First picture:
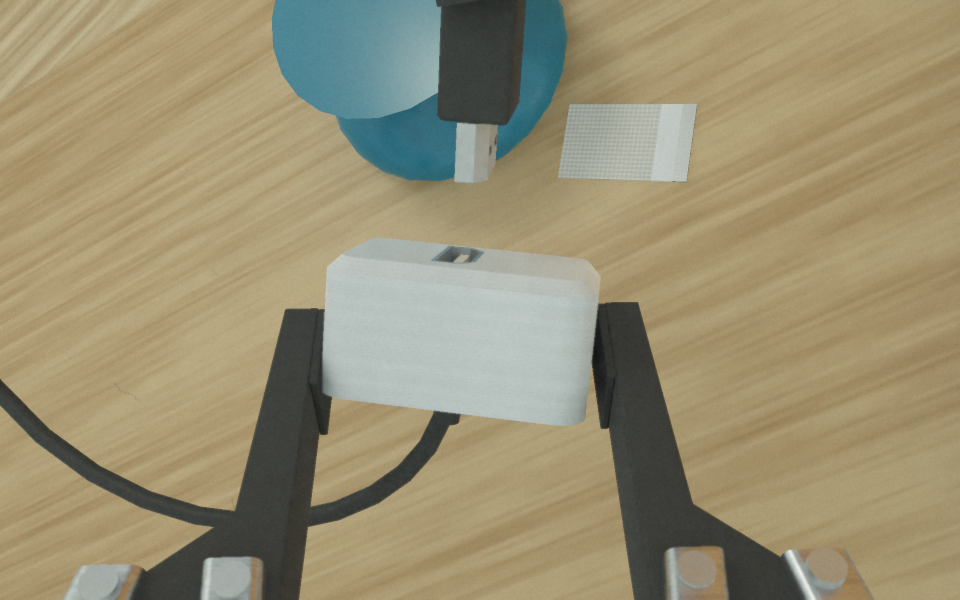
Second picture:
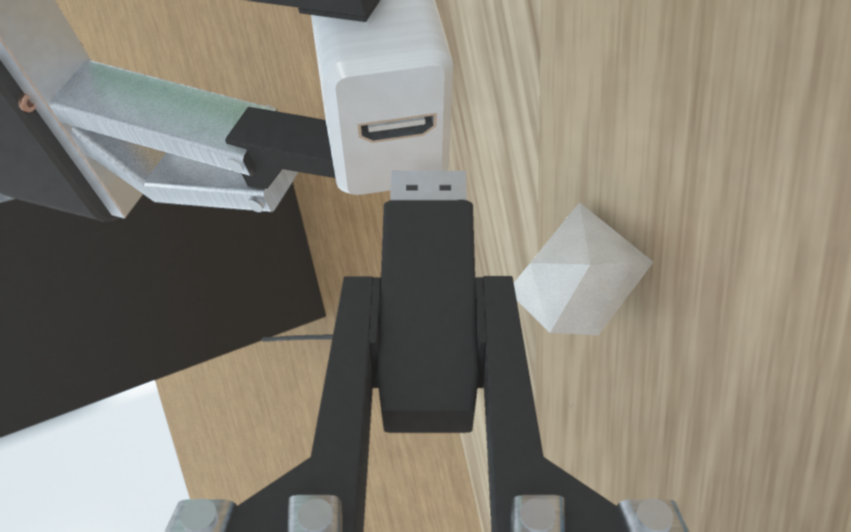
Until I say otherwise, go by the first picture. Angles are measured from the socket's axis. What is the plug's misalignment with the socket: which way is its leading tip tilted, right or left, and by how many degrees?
Right, 2 degrees
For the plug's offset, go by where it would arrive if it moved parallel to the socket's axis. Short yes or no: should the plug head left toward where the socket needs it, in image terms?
Yes
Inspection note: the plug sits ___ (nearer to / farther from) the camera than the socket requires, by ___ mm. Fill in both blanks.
Farther from, 3.7 mm
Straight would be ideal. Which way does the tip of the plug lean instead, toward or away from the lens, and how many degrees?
Away from the lens, 11°
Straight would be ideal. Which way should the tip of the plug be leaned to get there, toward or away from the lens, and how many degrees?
Toward the lens, 11°
